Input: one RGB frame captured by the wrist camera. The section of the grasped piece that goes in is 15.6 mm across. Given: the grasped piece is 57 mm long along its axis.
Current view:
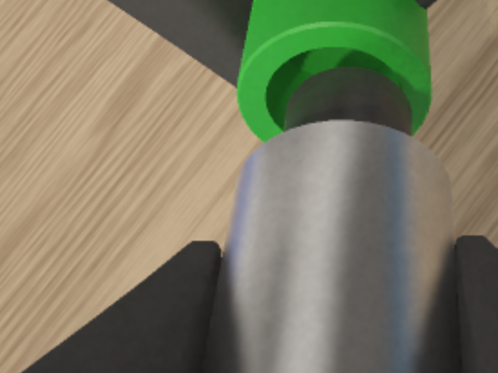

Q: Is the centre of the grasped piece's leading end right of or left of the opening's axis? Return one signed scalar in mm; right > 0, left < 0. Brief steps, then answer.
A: Tip at (349, 110), opening at (334, 99)
Gap along the axis ≈ 2.7 mm
Pushed straight in, it lands at (350, 93)
Its miss has a component of 15.3 px right
Scale that way ≈ 7.86 px/mm
Offset = 15.3 / 7.86 = 1.9 mm
So: 1.9
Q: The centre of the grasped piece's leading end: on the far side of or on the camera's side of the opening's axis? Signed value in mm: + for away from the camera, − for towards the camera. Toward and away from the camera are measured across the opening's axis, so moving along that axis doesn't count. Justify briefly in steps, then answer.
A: Tip at (349, 110), opening at (334, 99)
Gap along the axis ≈ 2.7 mm
Pushed straight in, it lands at (350, 93)
Its miss has a component of 6.5 px towards the camera
Scale that way ≈ 5.78 px/mm
Offset = 6.5 / 5.78 = 1.1 mm
So: -1.1
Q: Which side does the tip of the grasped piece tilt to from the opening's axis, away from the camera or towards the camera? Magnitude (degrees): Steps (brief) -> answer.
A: Tip at (349, 110)
20 mm back along its center line: (339, 267)
If it were straight, that would be at (341, 264)
The difference has a component of 3.1 px away from the camera
At about 6.3 px/mm, that's 3.1 / 6.3 = 0.5 mm
Its rear end leans asin(0.5 / 20) = 1° that way, so its tip points towards the camera
So: Towards, 1 degree
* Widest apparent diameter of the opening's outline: 138 px
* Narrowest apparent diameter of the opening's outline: 101 px
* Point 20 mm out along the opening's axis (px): (324, 246)
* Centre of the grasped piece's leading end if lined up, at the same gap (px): (333, 116)
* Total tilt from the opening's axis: 2 degrees
